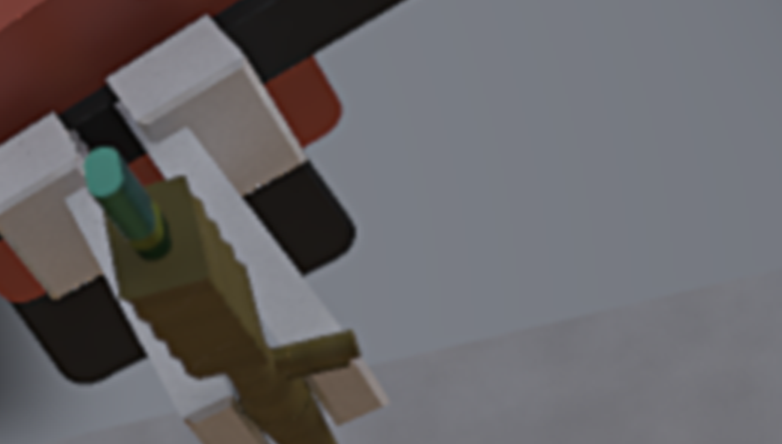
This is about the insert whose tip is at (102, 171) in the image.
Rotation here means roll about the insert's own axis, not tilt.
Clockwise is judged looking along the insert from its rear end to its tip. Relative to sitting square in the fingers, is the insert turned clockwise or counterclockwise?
counterclockwise

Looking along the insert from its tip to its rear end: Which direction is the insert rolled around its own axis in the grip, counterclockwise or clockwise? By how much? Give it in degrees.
clockwise, 16.0°
